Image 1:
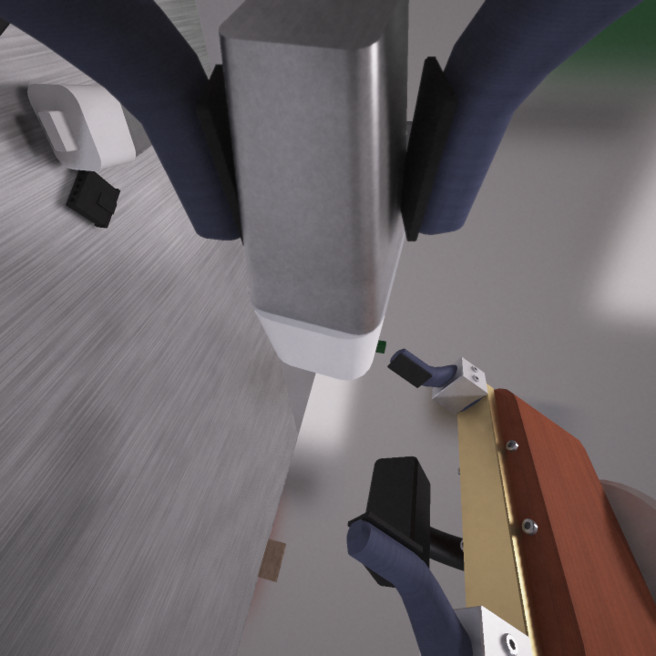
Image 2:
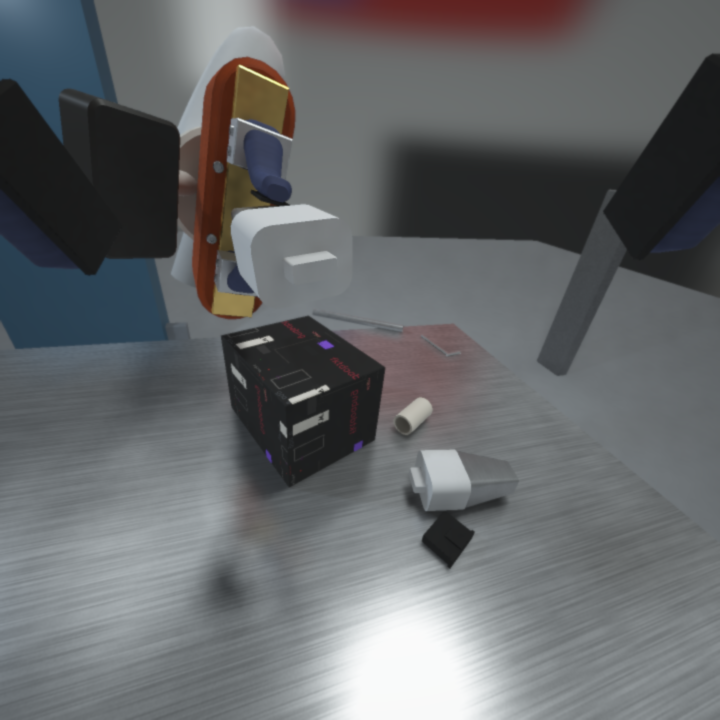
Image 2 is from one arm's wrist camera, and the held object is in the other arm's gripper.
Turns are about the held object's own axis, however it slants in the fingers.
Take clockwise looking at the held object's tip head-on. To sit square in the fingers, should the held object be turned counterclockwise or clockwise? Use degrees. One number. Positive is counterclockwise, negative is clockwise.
-18
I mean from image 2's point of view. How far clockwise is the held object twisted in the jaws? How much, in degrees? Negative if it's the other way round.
-18
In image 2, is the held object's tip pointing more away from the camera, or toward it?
Toward
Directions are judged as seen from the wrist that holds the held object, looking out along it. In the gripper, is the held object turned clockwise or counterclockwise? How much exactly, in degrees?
Clockwise, 18°
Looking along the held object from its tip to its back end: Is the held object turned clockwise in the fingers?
No
